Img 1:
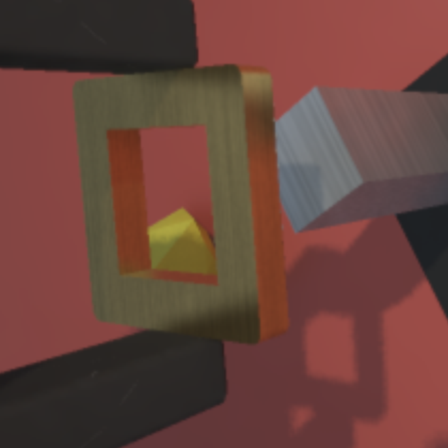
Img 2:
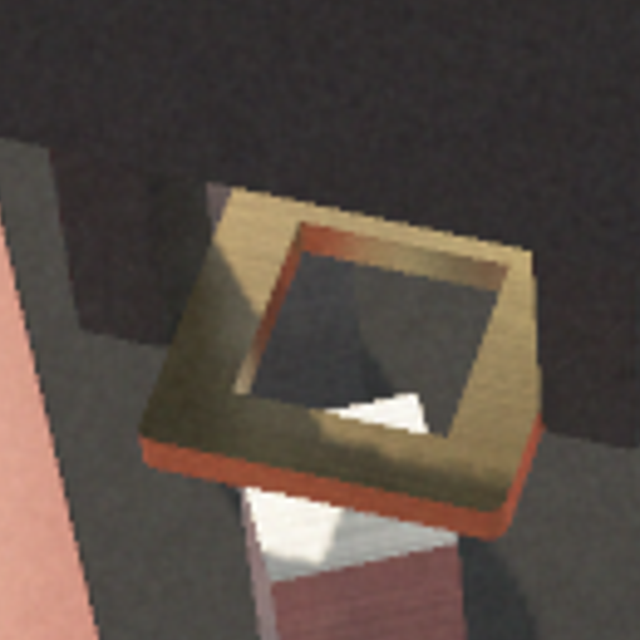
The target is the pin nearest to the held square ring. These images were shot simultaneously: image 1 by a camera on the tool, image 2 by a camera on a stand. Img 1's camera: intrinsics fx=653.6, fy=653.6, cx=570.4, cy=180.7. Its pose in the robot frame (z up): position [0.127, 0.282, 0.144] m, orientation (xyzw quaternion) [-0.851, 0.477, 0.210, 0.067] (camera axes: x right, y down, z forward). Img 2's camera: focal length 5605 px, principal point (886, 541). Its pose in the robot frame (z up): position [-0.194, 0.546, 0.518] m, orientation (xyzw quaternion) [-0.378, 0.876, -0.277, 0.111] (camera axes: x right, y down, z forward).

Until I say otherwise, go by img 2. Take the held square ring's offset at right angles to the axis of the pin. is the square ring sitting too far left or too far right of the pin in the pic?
too far right
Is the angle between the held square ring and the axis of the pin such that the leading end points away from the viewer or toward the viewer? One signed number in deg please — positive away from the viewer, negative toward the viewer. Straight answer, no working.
0
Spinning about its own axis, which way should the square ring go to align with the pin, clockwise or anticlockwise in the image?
It should go anticlockwise.
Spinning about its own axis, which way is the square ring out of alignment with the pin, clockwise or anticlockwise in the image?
It's out clockwise.
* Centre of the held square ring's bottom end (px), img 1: (192, 200)
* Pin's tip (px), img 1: (305, 161)
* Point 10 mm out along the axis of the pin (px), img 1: (256, 165)
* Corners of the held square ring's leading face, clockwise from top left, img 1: (105, 82), (272, 65), (291, 335), (125, 312)
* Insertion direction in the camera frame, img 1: [0.42, -0.09, 0.90]
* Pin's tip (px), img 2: (343, 486)
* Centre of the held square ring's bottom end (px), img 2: (375, 357)
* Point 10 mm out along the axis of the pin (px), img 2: (337, 428)
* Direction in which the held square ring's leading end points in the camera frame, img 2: [-0.01, 0.57, 0.82]
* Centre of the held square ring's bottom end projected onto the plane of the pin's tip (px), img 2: (388, 488)
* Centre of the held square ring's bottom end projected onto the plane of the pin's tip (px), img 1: (310, 186)
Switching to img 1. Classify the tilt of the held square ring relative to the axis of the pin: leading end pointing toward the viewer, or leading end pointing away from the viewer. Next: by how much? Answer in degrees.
0°
